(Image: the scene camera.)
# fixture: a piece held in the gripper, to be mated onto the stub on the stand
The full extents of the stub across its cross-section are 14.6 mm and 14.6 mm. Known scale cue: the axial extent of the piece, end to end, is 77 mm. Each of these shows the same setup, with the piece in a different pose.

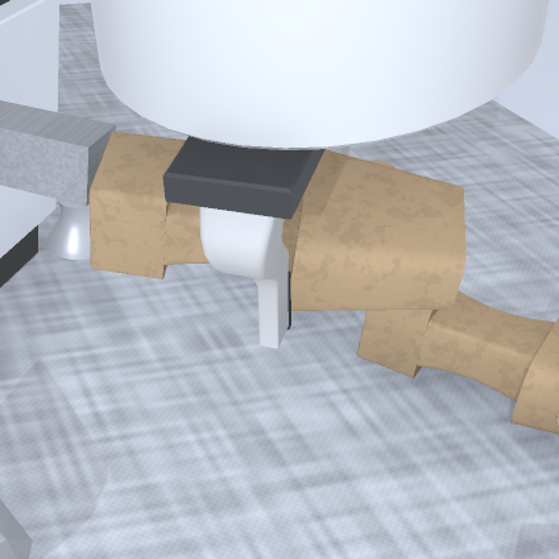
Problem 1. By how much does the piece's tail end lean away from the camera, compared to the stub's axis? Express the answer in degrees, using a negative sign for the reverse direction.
11

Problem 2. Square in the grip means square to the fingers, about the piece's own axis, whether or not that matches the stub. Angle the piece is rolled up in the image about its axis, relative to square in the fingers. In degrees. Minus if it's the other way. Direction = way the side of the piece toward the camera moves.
0

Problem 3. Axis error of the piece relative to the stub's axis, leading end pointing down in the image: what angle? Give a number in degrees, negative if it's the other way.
6

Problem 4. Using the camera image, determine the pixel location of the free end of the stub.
[101, 165]

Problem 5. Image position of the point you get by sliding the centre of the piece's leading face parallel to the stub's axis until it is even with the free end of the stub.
[90, 197]

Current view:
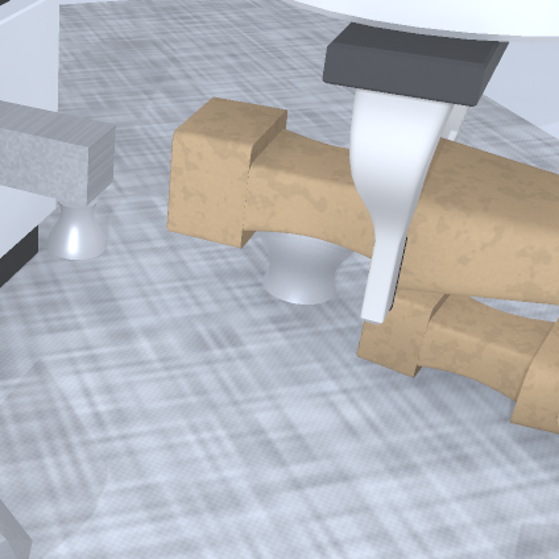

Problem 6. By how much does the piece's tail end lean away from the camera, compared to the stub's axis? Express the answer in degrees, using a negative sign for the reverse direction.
-2

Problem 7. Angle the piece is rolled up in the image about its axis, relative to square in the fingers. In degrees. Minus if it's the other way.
0

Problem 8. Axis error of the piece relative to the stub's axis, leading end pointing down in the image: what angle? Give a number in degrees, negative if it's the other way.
1

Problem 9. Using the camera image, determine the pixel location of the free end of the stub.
[101, 165]

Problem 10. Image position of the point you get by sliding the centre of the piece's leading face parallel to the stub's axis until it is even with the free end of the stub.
[99, 143]
